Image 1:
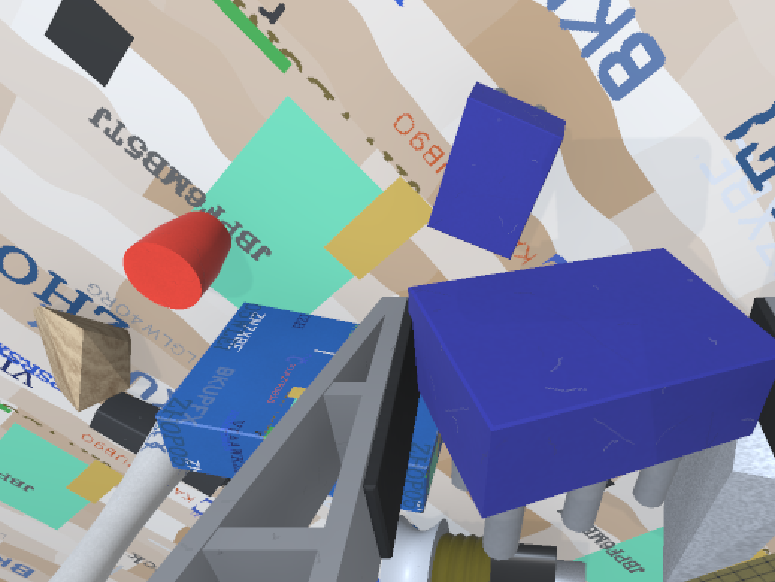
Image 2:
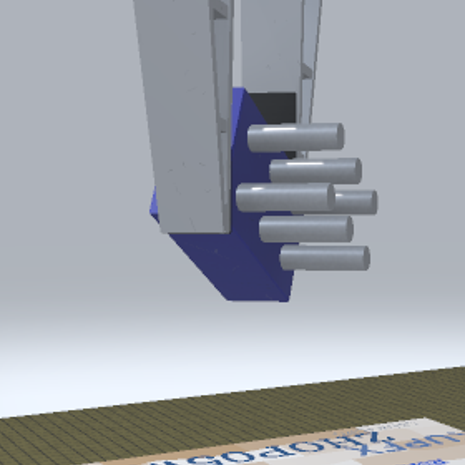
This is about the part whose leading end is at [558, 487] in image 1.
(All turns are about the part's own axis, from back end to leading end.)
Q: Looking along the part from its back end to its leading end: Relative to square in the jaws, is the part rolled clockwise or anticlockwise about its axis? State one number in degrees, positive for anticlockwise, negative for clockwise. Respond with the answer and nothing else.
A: +25
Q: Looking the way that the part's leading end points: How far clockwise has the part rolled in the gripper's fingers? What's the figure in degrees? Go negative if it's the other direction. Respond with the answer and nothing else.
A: -25
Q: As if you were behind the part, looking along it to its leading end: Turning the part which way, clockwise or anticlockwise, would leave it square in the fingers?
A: Clockwise
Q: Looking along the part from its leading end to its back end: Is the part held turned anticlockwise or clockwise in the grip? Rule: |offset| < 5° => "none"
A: Clockwise
